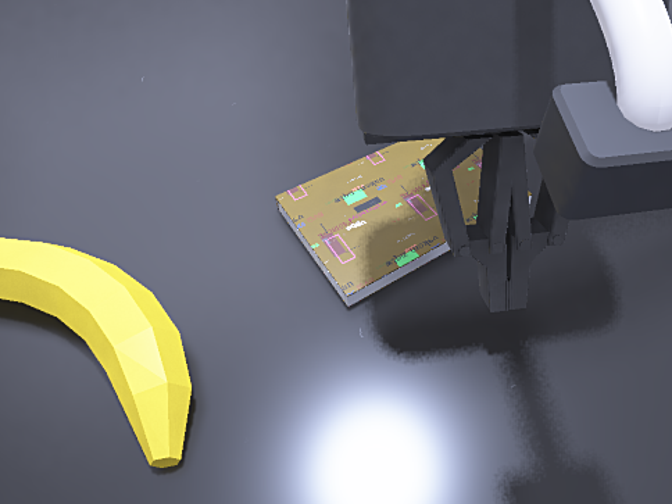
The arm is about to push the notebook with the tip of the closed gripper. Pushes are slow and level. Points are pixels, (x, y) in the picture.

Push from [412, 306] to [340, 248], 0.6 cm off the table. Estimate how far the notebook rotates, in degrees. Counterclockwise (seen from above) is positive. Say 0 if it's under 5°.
-28

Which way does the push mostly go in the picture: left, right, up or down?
left
